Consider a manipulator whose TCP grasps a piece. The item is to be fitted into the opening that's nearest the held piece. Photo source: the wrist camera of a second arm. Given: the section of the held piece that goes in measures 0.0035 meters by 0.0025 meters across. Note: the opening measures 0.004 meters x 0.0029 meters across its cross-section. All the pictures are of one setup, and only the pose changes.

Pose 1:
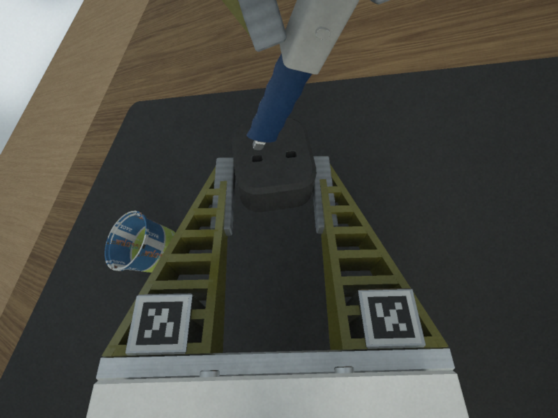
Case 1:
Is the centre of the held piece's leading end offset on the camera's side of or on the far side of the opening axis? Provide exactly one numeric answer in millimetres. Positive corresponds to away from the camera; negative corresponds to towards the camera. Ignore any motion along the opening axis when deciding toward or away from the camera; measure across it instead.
-1.5

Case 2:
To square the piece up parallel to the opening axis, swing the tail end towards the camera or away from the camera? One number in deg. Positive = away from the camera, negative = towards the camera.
-1

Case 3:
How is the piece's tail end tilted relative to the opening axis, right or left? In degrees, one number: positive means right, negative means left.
20

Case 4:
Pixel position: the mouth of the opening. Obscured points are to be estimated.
[257, 158]

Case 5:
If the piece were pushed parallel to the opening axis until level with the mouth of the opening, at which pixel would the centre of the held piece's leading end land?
[257, 161]

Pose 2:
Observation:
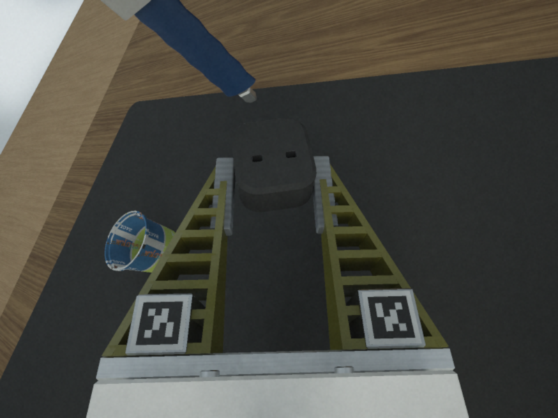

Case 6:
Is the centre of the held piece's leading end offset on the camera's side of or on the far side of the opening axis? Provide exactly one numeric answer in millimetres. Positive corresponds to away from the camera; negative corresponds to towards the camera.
1.0

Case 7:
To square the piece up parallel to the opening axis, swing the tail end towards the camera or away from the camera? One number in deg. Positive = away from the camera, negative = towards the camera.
3

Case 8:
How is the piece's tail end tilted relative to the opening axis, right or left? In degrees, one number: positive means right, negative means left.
-33

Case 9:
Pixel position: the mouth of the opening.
[257, 158]

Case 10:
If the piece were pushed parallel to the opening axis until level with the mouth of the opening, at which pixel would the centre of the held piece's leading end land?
[257, 156]

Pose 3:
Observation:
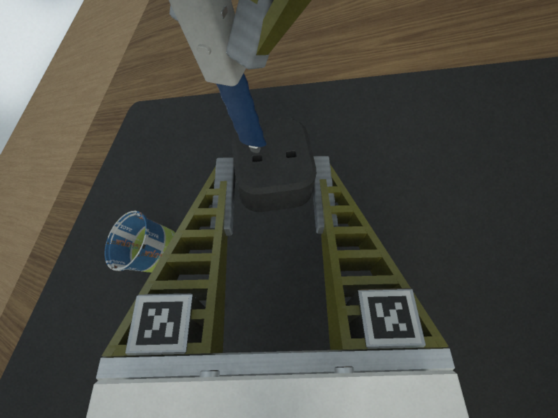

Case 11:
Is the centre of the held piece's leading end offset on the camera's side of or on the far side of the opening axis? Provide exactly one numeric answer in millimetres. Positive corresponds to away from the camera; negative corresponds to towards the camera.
1.7

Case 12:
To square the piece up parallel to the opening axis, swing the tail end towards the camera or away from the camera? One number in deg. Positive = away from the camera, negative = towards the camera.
1

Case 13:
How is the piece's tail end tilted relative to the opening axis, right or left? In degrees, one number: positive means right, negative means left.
-9

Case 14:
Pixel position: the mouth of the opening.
[257, 158]

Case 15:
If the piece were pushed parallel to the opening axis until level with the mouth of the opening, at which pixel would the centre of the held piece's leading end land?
[256, 154]

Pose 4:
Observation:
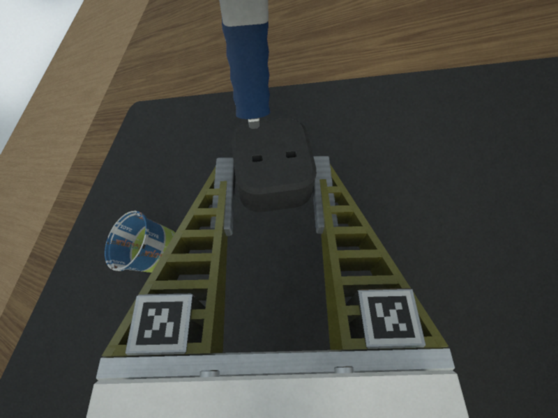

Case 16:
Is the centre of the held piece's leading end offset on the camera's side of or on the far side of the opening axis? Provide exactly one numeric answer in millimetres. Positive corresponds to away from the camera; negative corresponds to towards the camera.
0.0

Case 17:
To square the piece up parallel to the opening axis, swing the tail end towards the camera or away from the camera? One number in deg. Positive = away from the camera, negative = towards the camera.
0

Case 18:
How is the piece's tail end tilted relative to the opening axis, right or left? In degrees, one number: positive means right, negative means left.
0

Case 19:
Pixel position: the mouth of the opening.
[257, 158]

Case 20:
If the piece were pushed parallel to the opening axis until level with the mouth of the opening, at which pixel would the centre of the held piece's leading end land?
[257, 158]

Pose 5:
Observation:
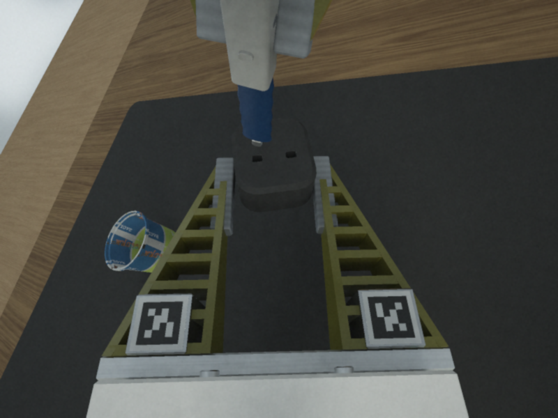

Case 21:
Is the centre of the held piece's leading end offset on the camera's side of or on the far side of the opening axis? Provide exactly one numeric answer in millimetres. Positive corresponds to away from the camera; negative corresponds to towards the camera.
3.0

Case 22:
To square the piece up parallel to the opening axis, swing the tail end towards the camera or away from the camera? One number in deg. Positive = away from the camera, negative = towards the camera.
9

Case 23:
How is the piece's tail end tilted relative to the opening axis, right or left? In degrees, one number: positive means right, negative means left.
1

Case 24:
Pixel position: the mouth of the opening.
[257, 158]

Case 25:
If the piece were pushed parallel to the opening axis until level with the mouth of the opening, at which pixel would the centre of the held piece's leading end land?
[258, 151]

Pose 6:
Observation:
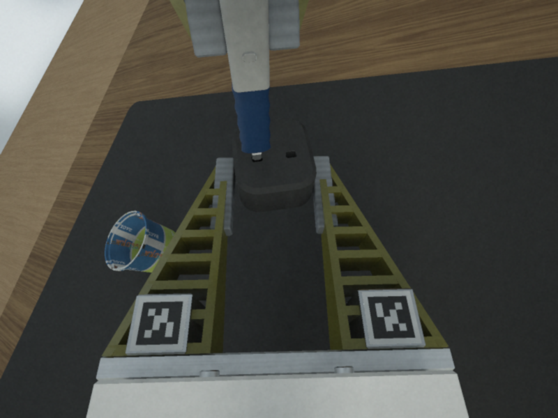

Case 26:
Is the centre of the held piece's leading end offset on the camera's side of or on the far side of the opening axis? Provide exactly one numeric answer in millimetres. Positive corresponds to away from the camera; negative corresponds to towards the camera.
0.0

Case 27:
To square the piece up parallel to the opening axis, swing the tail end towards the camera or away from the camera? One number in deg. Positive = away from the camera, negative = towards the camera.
0

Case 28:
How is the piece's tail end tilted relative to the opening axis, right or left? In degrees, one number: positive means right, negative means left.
0

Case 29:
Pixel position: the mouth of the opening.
[257, 158]

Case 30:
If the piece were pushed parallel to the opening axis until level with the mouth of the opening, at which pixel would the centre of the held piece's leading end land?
[257, 158]

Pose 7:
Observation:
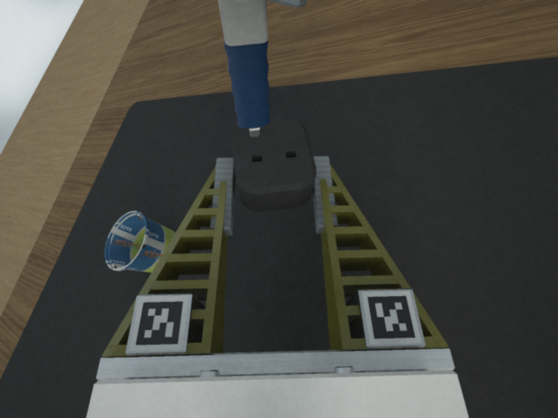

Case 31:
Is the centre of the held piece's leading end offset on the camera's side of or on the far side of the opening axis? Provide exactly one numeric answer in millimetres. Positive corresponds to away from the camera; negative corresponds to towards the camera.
0.2

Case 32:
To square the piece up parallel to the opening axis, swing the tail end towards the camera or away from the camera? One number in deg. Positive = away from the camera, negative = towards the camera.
0

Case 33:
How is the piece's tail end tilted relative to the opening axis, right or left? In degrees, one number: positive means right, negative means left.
0

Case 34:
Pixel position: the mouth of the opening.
[257, 158]

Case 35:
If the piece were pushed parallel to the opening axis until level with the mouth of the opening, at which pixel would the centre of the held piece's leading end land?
[257, 157]

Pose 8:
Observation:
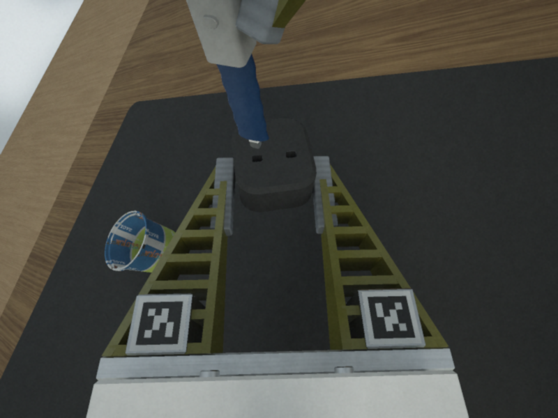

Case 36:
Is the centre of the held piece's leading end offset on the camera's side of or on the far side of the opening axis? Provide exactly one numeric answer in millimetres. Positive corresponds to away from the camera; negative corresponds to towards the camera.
-2.7

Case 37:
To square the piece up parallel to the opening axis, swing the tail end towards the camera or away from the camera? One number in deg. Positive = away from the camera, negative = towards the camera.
0

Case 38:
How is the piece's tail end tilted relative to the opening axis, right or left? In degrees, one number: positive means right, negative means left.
-6

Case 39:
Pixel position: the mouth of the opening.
[257, 158]

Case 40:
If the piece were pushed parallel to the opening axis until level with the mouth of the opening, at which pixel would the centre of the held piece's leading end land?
[258, 164]
